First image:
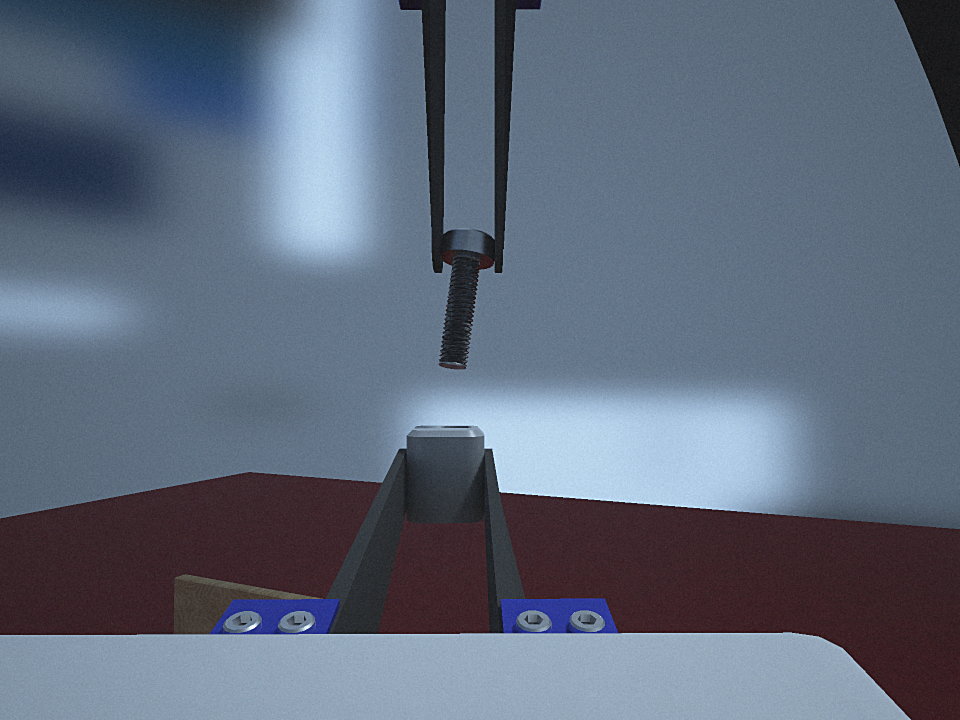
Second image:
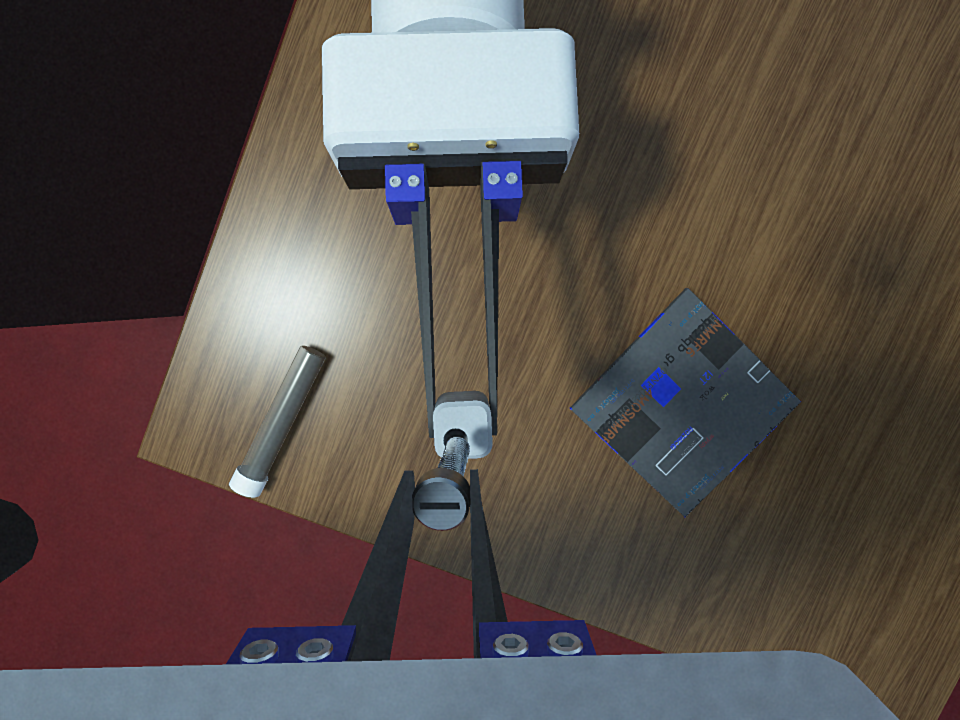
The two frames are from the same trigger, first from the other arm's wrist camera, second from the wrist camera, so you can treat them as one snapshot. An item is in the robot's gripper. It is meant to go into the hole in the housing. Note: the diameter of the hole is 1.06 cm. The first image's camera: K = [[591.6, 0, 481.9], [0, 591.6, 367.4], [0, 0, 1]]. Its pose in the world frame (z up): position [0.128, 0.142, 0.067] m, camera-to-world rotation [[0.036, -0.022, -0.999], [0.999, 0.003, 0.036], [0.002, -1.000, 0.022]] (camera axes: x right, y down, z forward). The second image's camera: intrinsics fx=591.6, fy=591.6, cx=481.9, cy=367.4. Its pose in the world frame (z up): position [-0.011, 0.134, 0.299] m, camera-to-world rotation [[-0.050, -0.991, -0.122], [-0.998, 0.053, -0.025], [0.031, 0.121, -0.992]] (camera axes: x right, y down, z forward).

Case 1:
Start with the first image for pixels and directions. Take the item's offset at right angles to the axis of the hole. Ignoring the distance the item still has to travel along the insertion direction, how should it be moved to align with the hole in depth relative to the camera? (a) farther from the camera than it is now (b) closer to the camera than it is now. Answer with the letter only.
a

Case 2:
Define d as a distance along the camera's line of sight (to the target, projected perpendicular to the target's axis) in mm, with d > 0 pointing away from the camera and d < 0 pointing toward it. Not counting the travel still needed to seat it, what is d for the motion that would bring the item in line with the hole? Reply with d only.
1.9

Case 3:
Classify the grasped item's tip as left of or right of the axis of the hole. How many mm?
1.4 mm left

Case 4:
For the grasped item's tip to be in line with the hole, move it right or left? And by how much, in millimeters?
1.4 mm right

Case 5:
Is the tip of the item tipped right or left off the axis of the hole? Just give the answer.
Left

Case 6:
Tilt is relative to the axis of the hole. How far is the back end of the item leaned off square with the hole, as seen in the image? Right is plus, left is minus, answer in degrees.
7°

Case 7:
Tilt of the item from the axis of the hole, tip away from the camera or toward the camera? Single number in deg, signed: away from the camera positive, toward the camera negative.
-8
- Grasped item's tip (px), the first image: [452, 366]
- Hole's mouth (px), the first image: [456, 426]
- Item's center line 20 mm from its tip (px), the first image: [460, 309]
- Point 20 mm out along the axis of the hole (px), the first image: [456, 367]
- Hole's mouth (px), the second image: [455, 440]
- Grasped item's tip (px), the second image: [458, 448]
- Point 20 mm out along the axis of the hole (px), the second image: [454, 452]
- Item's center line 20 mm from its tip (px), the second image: [450, 470]
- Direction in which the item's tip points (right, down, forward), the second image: [0.09, -0.27, 0.96]
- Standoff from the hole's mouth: 20.3 mm
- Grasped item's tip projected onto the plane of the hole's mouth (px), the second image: [458, 435]
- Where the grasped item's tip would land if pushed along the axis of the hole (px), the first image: [452, 427]

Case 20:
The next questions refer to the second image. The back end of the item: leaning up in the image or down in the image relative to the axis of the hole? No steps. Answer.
Down
